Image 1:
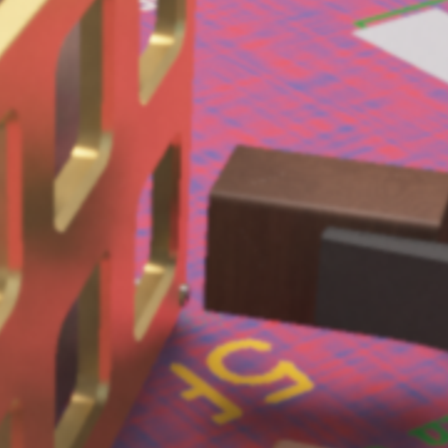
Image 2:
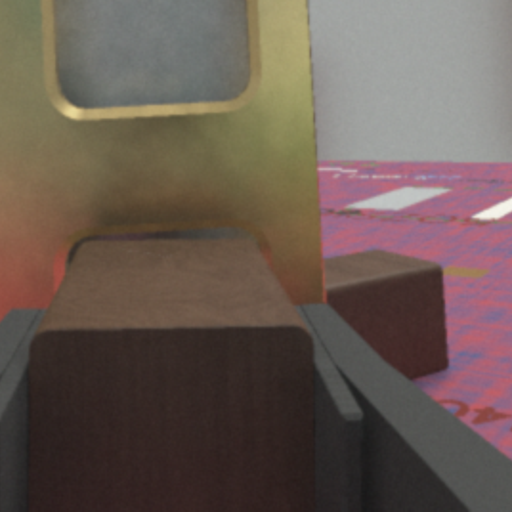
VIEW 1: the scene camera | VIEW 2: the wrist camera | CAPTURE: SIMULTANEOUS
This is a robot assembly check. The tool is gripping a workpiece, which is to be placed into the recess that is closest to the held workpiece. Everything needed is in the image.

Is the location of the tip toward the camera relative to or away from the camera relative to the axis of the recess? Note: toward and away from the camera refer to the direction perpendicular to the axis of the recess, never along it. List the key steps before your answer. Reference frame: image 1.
Image 1: tip at (220, 226), recess at (158, 235)
Image 2: tip at (168, 331), recess at (167, 333)
Let g be the gap along the axis, d the offset away from image 1's camera, and s the offset downward in image 1
s ≈ -4.3 mm
In image 1 it looks 14.8 mm out along the axis: 0.98 g + 0.22 d = 14.8
In image 2 it looks 0.2 mm across the axis (right is positive): 0.89 d - 0.45 s = 0.2
Solving: g = 15.5 mm, d = -1.9 mm
Final answer: Toward
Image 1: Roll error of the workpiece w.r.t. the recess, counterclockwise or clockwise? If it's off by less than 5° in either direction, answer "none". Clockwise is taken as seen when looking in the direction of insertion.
none
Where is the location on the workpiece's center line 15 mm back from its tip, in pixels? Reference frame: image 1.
(279, 235)
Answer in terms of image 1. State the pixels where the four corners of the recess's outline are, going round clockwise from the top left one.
(180, 131), (176, 266), (136, 341), (139, 200)
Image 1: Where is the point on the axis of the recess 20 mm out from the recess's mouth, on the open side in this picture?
(236, 246)
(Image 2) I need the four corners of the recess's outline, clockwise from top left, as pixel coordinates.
(62, 239), (260, 226), (271, 426), (72, 441)
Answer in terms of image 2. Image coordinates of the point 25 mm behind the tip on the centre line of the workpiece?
(169, 380)
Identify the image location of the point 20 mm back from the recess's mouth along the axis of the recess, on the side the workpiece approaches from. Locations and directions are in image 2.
(167, 366)
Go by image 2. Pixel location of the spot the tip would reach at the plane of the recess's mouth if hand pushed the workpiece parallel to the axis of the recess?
(168, 308)
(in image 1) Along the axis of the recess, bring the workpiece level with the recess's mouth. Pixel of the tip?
(159, 217)
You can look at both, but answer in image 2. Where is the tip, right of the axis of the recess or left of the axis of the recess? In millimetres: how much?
0.2 mm right
